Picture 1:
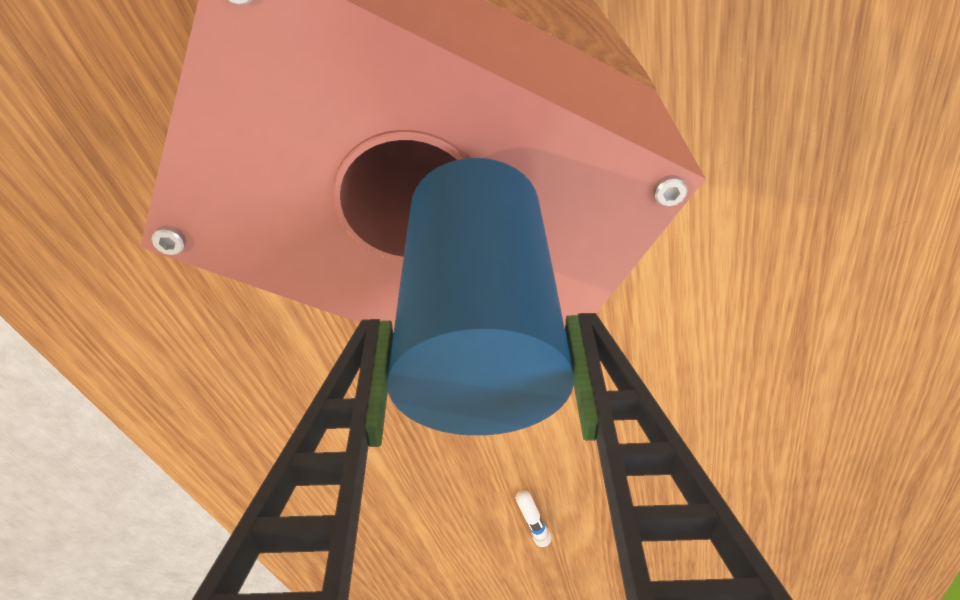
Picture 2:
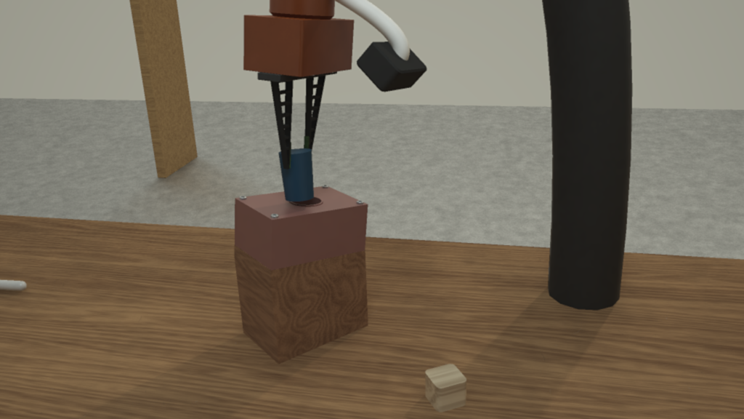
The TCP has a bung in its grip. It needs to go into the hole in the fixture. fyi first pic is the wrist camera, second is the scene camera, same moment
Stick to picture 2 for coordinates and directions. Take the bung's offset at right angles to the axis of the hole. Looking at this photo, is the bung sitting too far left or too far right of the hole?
It's sitting too far left.
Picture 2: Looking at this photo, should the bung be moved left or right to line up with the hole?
It should be moved right.
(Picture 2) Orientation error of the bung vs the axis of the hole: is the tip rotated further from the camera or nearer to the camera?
Nearer
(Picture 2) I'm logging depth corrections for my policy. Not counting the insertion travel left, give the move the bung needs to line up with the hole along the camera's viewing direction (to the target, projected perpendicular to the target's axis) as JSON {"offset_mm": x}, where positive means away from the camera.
{"offset_mm": 12.9}
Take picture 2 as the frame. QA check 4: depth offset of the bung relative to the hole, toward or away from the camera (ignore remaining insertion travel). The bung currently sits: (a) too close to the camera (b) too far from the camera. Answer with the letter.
a
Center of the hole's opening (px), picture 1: (408, 202)
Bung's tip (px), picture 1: (475, 210)
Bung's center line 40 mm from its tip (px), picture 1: (480, 369)
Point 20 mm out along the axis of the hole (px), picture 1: (402, 257)
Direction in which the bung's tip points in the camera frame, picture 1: [-0.03, -0.74, 0.68]
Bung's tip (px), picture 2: (299, 198)
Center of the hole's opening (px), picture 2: (306, 200)
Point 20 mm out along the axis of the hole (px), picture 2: (306, 179)
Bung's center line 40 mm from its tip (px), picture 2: (295, 155)
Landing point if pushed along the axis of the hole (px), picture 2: (299, 204)
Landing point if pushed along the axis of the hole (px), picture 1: (474, 195)
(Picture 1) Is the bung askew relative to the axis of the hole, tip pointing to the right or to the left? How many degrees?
Left, 1.0°
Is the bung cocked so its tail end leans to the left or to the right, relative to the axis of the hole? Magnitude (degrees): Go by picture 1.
Right, 1.0°
